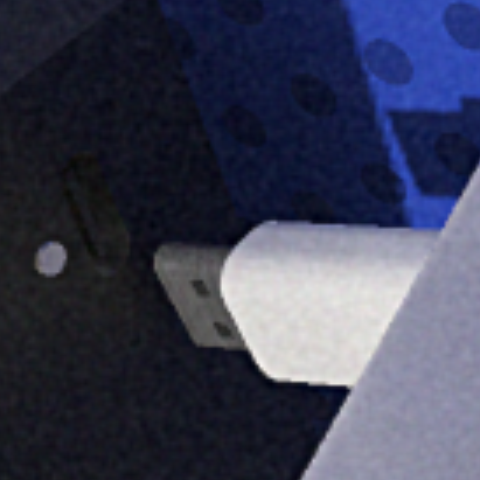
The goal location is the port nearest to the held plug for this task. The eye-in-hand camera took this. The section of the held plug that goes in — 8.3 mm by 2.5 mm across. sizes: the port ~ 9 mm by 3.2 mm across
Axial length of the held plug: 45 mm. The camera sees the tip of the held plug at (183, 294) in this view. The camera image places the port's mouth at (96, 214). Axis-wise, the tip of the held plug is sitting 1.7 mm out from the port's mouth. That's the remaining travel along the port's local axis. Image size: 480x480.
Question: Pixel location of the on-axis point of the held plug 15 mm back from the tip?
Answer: (371, 308)
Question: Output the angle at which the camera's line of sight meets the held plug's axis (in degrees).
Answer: 48°
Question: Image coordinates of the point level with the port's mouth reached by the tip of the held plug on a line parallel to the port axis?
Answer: (162, 290)
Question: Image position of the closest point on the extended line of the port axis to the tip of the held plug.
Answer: (118, 218)
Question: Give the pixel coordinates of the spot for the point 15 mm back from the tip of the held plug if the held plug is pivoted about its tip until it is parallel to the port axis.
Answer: (377, 330)
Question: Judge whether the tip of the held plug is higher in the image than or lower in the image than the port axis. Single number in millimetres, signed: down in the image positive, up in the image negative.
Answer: 4.0
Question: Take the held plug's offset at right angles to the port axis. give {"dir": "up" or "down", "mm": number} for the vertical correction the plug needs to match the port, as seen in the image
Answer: {"dir": "up", "mm": 4.0}
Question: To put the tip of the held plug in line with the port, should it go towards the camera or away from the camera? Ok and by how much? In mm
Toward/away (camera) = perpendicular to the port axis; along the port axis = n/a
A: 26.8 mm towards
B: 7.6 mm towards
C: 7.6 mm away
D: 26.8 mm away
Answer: B
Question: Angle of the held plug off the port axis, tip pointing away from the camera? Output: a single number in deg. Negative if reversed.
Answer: 4
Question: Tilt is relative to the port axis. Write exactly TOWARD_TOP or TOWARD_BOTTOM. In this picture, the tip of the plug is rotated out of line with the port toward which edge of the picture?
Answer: TOWARD_BOTTOM
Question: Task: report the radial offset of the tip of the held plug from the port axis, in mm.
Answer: 8.6 mm
